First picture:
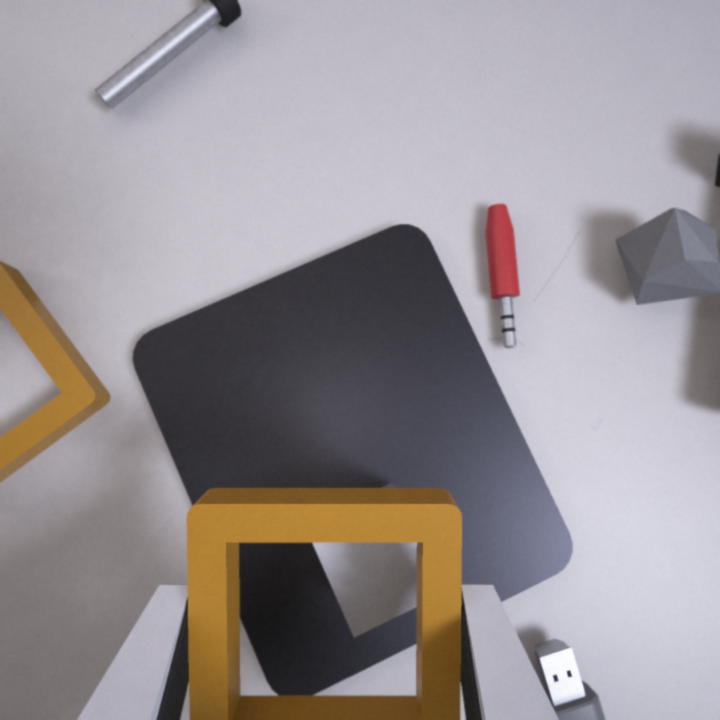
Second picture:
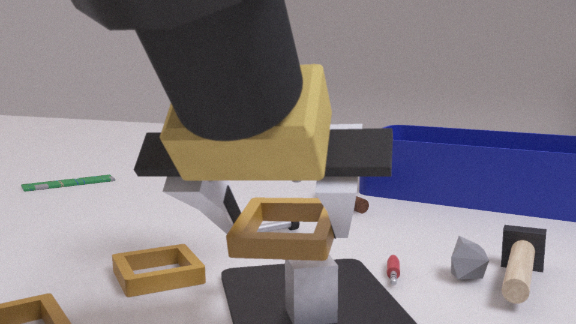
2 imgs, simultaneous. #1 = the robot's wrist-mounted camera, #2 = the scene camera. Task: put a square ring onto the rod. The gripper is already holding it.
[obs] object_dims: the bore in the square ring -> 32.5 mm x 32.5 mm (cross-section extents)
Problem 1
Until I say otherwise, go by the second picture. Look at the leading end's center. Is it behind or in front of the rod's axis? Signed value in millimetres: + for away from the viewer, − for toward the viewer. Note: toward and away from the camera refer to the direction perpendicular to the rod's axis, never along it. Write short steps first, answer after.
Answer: The second picture: leading end at (287, 236), rod at (310, 259)
The first picture: leading end at (328, 609), rod at (379, 566)
Let g be the gap along the axis, d the offset away from the second picture's camera, and s the offset to the right in the second picture
s ≈ -11.2 mm
In the second picture it looks 10.7 mm out along the axis: 0.94 g + 0.35 d + 0.01 s = 10.7
In the first picture it looks 4.3 mm out along the axis: 0.24 g - 0.97 d + 0.09 s = 4.3
Solving: g = 12.4 mm, d = -2.4 mm
Answer: -2.4
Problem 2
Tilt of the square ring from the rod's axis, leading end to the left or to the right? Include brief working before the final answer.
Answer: Leading end at (287, 236)
10 mm back along its center line: (285, 217)
If it were straight, that would be at (287, 216)
The difference has a component of 1.5 px to the left
At about 2.12 px/mm, that's 1.5 / 2.12 = 0.7 mm
Its rear end leans asin(0.7 / 10) = 4° that way, so its leading end points to the right
Answer: Right
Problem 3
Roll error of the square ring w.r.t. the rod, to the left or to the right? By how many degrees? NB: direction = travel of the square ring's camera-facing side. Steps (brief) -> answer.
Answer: Across its leading end, its midline runs from (241, 235) to (334, 237)
Matched to the rod, that would run from (239, 244) to (333, 228)
So it's rolled about 24° to the left
Answer: Left, 24 degrees
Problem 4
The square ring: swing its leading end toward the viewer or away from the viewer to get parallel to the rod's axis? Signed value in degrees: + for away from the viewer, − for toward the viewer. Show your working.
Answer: If it were straight, the square ring would be seen about 72° from end-on
It's seen about 64° from end-on
Its rear end leans 72 - 64 = 8° toward the viewer, so its leading end points away from the viewer
Answer: -8
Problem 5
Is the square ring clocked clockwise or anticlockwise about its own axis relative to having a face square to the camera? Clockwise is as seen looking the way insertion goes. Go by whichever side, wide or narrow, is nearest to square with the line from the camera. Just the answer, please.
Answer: Clockwise
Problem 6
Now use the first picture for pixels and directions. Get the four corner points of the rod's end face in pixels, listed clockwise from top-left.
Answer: (311, 540), (404, 497), (447, 591), (353, 637)
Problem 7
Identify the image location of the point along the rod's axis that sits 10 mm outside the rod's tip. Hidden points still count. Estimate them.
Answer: (383, 579)
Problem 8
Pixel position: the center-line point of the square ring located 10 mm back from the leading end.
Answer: (324, 637)
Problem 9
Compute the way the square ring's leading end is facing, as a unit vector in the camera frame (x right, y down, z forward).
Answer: [0.00, -0.05, 1.00]
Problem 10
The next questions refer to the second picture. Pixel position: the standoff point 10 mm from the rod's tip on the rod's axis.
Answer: (310, 239)
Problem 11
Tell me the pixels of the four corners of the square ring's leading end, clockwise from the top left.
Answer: (253, 215), (341, 216), (327, 261), (227, 258)
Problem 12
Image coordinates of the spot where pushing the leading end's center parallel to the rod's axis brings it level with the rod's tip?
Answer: (287, 261)
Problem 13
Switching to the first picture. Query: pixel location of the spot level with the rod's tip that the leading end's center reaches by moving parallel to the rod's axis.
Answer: (328, 590)
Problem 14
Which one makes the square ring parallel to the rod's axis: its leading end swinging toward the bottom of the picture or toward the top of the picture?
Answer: Down
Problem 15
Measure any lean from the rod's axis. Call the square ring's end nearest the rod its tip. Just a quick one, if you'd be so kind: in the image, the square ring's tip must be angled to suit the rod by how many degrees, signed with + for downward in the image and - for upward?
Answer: +9°
